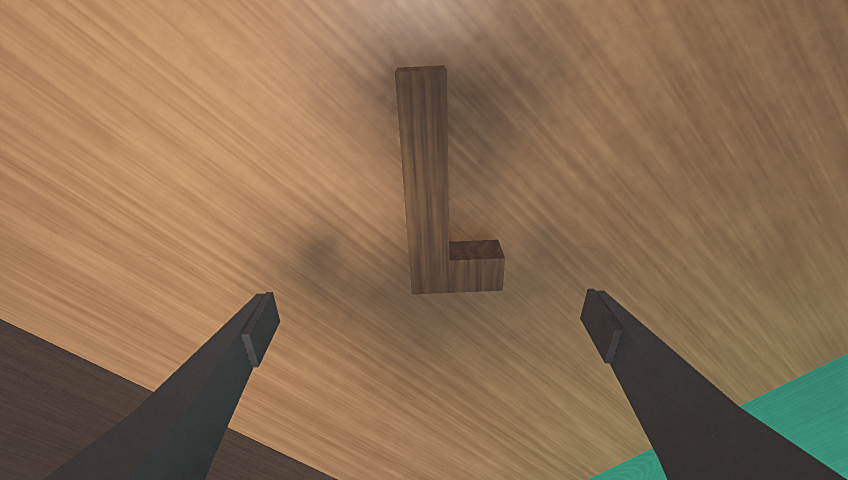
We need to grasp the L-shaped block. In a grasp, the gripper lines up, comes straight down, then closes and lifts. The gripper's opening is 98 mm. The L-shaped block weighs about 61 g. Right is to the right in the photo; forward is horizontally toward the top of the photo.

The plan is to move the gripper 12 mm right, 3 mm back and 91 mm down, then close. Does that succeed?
No

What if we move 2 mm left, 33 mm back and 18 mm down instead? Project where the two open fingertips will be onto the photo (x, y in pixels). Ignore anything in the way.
(301, 341) and (543, 339)
